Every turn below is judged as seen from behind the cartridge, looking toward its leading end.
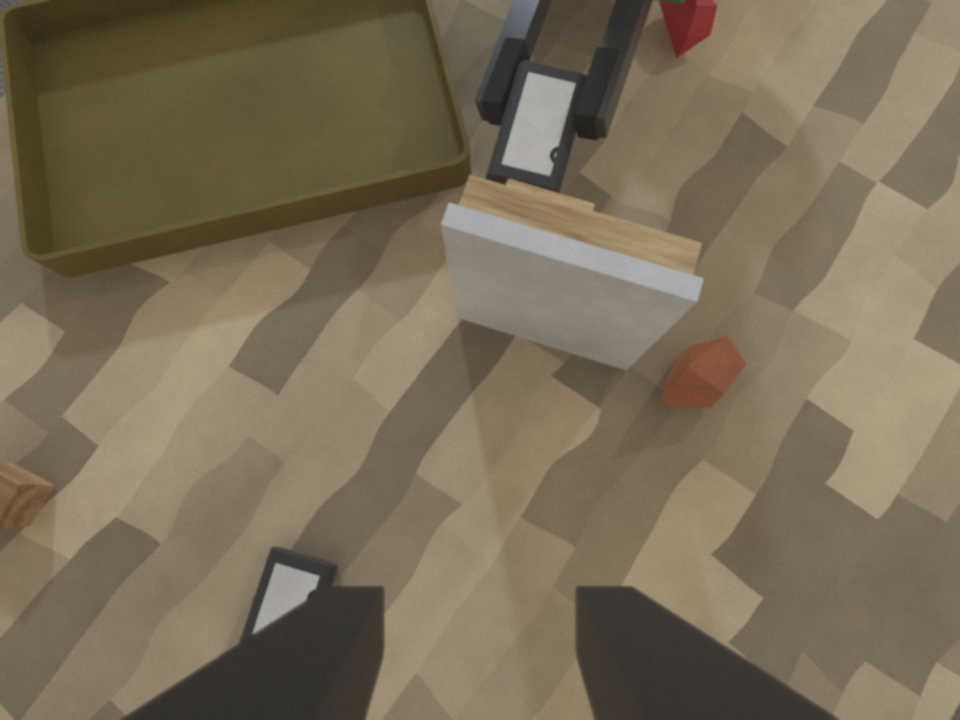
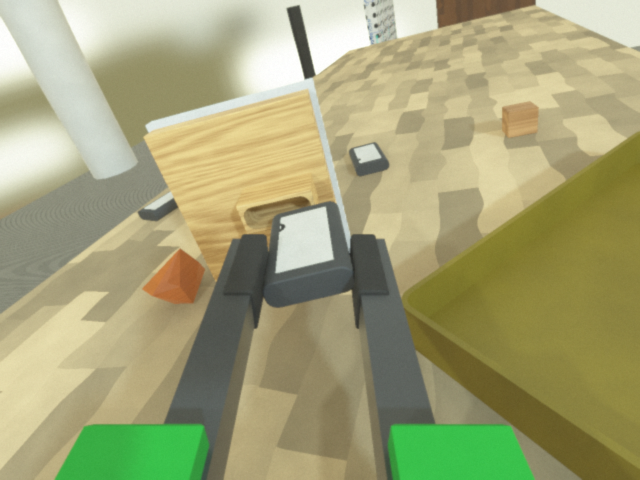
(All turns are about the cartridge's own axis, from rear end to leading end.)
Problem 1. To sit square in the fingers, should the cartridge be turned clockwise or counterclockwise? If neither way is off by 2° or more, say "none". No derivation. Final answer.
Clockwise
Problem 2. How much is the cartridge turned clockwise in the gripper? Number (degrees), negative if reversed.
-14
